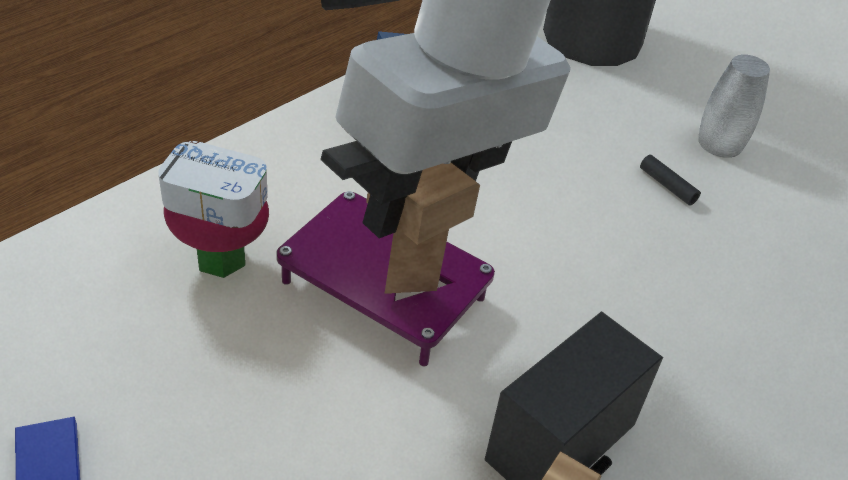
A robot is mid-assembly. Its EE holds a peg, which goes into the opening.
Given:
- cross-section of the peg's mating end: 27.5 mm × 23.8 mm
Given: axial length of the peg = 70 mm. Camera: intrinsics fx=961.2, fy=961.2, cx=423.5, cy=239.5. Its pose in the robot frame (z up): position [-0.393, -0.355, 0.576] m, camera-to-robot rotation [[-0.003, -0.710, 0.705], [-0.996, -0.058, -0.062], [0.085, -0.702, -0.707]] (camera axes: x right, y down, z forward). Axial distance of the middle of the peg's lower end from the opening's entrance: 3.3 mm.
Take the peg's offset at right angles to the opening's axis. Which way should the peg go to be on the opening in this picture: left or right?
right

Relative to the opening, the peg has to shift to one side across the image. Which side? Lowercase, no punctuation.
right

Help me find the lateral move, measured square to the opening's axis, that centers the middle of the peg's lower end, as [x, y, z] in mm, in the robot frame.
[7.1, -5.0, 0.0]

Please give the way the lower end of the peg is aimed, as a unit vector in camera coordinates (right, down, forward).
[-0.13, 0.75, 0.64]

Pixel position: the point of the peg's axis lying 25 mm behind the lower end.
[413, 247]

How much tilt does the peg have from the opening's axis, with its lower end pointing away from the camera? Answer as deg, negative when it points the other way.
-5

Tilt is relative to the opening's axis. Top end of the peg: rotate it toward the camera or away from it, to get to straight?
Toward

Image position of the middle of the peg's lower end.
[407, 283]

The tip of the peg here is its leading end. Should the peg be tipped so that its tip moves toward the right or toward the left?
Its tip should move toward the right.

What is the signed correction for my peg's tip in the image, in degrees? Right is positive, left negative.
2°

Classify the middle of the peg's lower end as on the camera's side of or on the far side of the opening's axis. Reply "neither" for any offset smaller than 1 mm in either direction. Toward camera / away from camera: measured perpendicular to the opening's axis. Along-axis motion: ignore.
Camera's side

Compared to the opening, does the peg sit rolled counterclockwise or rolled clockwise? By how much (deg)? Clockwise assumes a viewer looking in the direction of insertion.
14° clockwise

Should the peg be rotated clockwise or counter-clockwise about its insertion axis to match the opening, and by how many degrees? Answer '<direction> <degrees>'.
counter-clockwise 14

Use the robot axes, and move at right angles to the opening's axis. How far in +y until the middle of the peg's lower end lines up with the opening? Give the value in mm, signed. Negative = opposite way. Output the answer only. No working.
-5.0

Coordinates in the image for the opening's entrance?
[416, 277]

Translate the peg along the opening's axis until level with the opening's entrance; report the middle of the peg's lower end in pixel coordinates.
[407, 287]

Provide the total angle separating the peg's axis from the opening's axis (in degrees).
5
